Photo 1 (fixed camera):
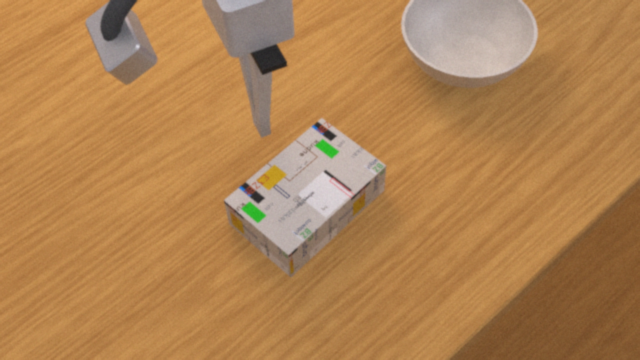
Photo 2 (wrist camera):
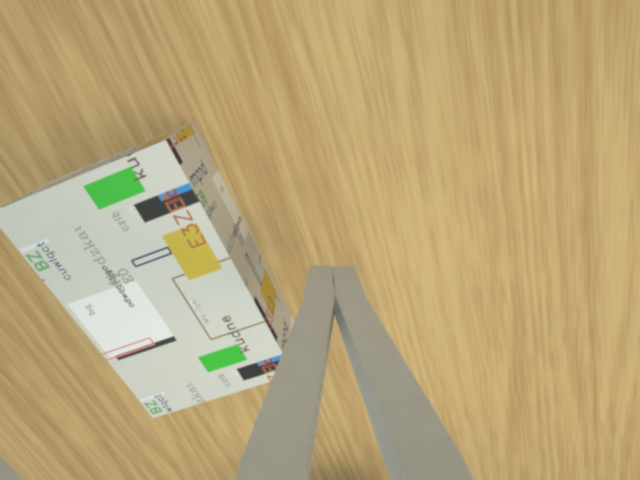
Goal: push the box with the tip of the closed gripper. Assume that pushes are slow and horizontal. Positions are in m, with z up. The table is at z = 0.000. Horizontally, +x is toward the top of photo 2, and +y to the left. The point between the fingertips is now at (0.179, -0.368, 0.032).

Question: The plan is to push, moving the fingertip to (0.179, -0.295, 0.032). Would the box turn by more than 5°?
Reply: Yes.

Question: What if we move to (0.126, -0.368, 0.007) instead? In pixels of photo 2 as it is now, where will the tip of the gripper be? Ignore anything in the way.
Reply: (328, 338)

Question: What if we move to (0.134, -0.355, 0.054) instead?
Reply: (301, 397)

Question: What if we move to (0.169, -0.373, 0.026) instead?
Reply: (340, 288)
